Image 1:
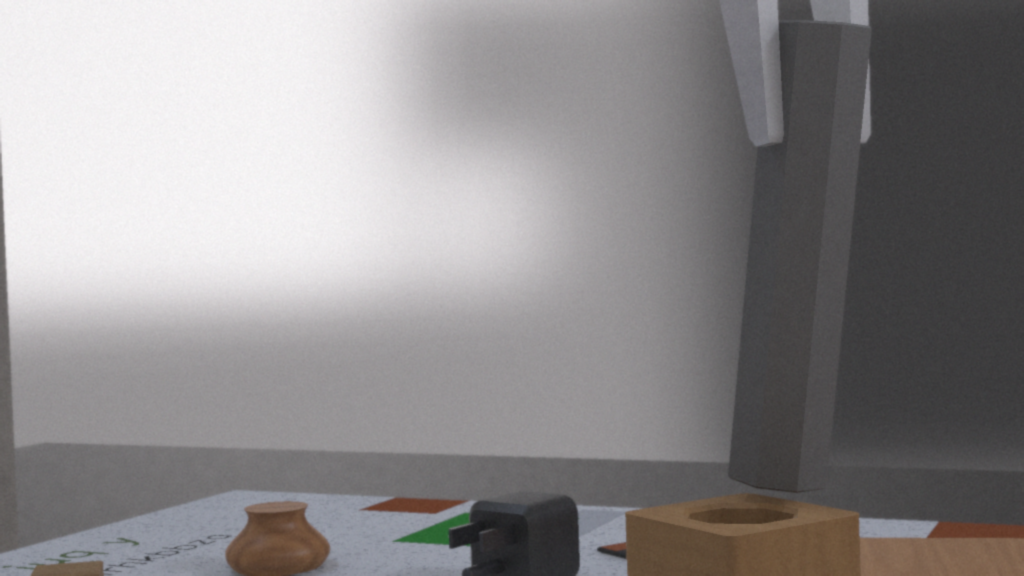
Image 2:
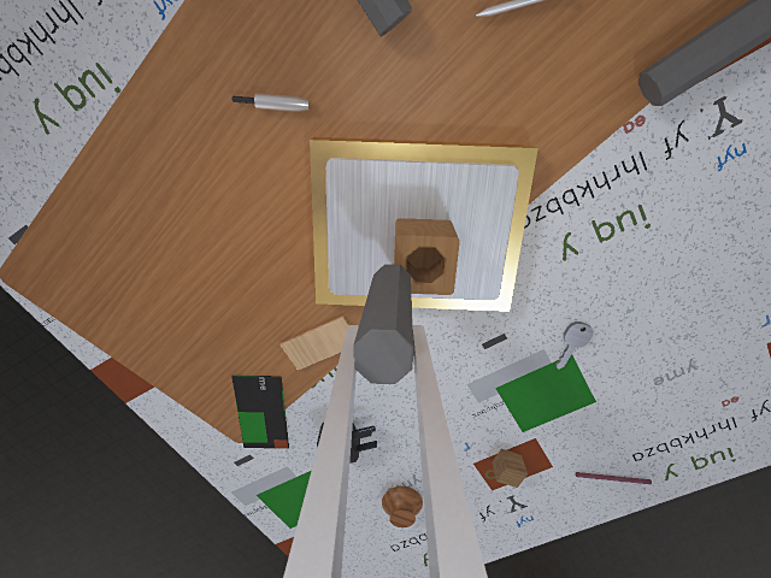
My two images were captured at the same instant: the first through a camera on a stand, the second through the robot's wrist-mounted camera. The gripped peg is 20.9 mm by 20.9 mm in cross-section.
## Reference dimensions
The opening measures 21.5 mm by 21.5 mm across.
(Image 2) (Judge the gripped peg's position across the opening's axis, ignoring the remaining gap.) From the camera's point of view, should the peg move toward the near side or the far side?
Toward the near side.

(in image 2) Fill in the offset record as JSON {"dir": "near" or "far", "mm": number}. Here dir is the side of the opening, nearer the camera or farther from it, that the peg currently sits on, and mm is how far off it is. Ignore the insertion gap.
{"dir": "far", "mm": 7}

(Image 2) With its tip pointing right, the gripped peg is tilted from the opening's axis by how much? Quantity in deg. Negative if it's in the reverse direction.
1

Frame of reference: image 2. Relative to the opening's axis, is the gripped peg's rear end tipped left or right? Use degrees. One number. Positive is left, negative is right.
1

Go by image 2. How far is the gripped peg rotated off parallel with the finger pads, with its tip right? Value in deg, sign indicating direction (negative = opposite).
3

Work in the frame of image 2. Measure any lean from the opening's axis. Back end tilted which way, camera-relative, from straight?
Toward the camera.

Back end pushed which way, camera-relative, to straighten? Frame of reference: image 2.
Away from the camera.

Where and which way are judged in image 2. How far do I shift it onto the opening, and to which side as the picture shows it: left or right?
19 mm to the right

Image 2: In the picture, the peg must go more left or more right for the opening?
More right
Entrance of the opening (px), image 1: (740, 512)
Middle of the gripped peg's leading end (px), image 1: (776, 479)
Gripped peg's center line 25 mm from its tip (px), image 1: (787, 366)
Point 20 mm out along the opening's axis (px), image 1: (736, 416)
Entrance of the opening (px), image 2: (425, 266)
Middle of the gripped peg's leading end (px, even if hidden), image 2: (392, 282)
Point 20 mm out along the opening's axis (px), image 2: (428, 280)
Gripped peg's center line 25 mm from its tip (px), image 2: (390, 295)
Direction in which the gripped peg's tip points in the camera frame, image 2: [0.05, -0.29, 0.96]
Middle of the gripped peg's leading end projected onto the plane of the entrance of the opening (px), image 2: (392, 279)
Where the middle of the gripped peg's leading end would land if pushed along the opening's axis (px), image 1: (777, 496)

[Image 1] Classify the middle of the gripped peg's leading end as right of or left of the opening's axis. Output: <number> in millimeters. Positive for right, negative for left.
8

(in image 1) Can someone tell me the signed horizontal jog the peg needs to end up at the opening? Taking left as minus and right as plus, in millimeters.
-8 mm

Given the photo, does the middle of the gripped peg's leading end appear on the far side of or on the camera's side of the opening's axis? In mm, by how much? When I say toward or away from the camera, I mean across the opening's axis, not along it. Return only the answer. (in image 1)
19 mm to the far side

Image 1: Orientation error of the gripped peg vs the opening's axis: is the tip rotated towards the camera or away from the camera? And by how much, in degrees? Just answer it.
5° away
